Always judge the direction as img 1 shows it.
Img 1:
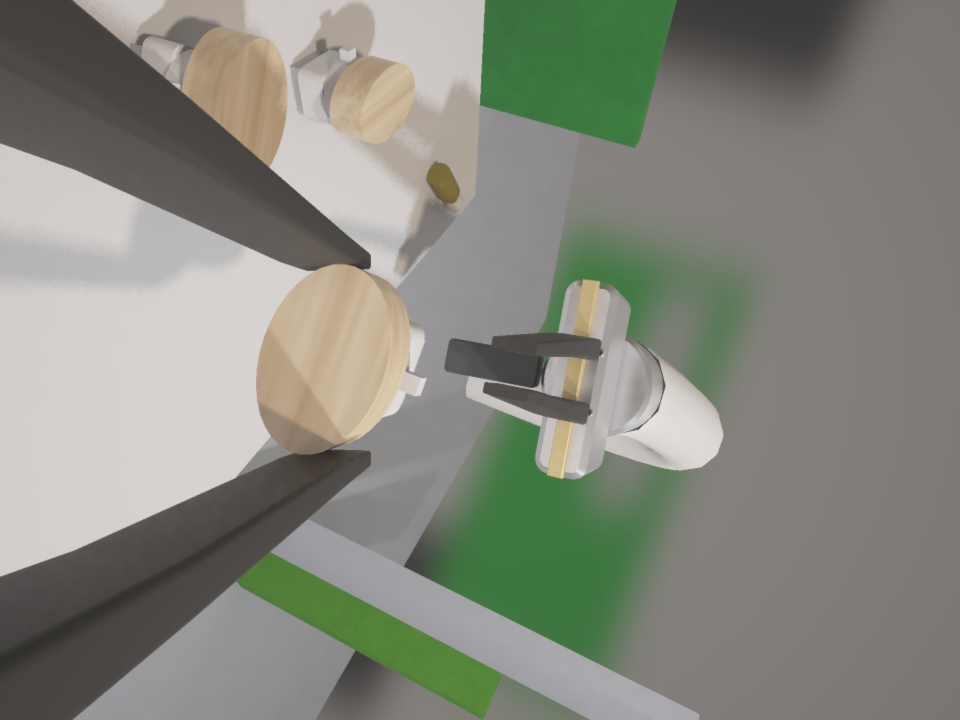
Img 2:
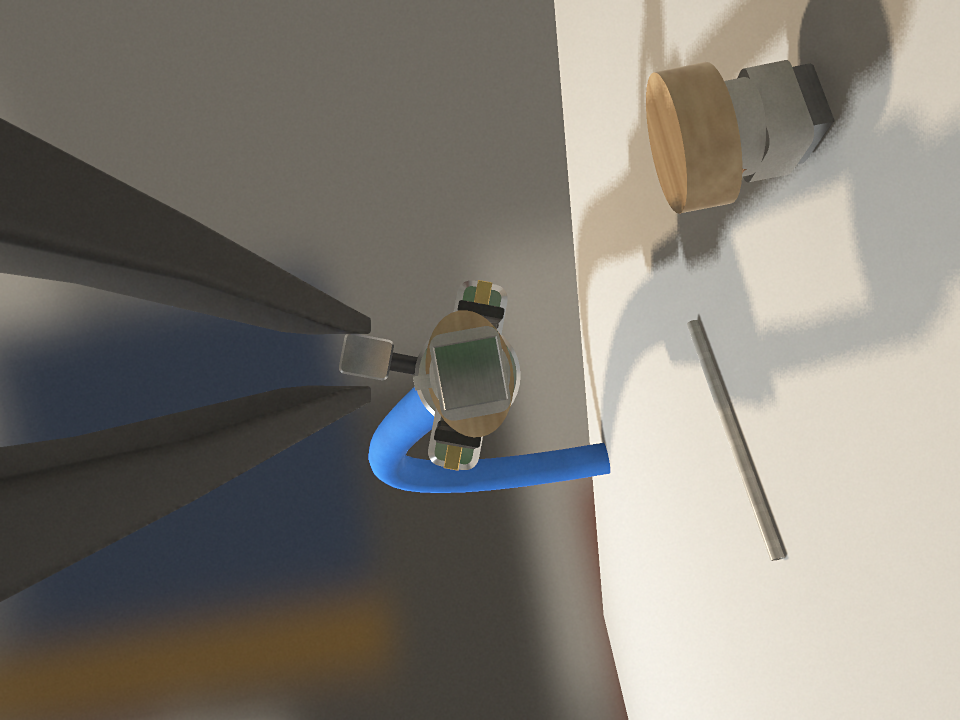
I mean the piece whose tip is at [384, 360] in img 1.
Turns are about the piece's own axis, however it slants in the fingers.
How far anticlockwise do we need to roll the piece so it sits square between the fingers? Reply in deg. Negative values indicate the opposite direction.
+21
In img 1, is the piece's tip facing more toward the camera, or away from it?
Away
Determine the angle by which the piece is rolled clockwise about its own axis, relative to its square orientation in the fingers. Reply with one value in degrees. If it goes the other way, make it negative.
+21
